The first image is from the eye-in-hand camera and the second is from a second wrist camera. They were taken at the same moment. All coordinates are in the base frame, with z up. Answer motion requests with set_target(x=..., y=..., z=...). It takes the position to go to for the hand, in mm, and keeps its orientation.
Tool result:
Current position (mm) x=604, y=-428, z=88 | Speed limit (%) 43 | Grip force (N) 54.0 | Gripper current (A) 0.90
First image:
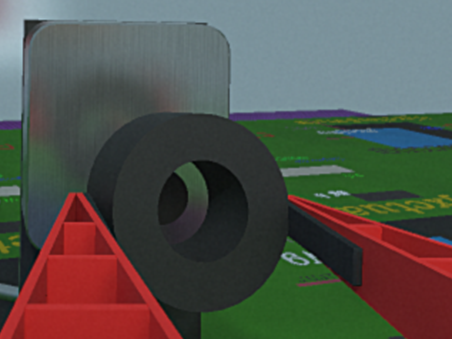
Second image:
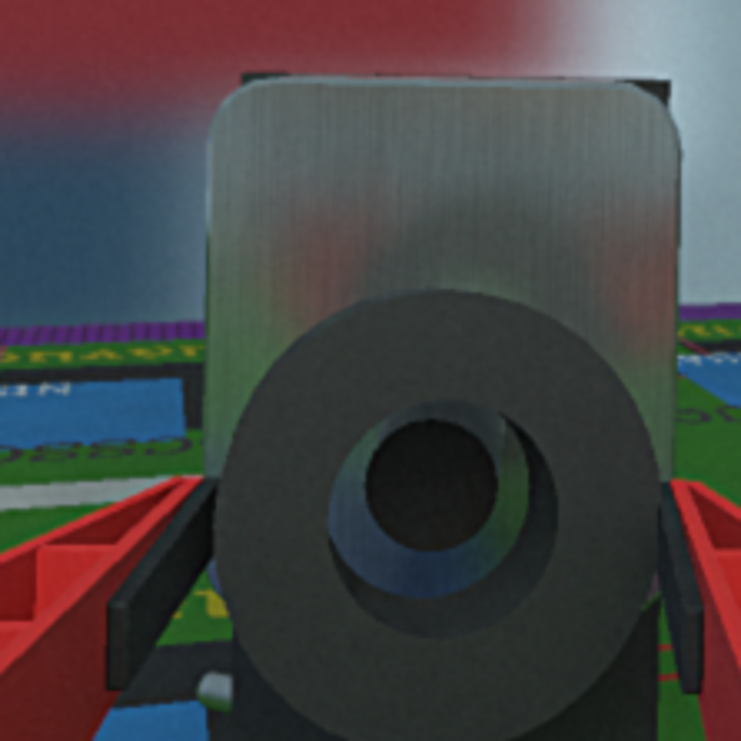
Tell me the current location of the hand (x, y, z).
x=604, y=-428, z=88

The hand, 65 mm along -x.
set_target(x=539, y=-428, z=88)
